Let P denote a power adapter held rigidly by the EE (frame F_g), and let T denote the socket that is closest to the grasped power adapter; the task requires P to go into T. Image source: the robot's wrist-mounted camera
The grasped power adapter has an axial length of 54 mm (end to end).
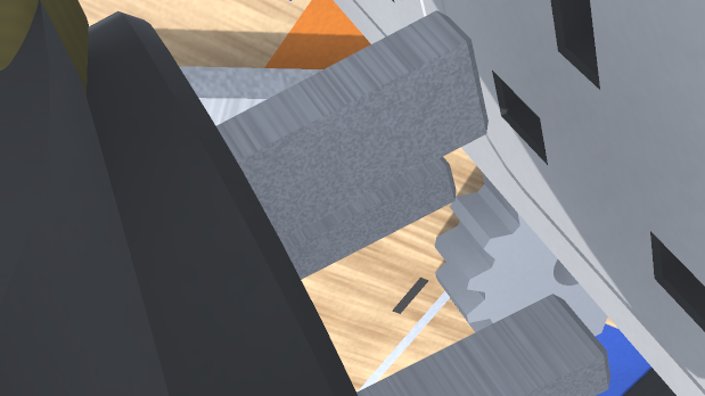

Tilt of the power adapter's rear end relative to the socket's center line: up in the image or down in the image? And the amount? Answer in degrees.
0.1° down

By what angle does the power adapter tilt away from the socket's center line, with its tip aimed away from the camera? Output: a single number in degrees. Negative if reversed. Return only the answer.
0.0

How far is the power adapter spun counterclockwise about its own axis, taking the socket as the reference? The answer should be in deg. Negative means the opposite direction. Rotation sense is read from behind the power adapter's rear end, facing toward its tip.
0.0
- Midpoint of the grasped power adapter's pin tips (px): [486, 151]
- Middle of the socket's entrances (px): [582, 101]
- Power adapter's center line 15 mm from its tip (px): [292, 250]
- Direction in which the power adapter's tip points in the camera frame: [0.89, -0.46, -0.07]
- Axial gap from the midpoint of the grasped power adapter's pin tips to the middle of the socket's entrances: 7 mm
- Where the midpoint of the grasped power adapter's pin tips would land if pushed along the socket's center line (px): [582, 101]
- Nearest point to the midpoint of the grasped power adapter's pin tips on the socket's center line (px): [486, 151]
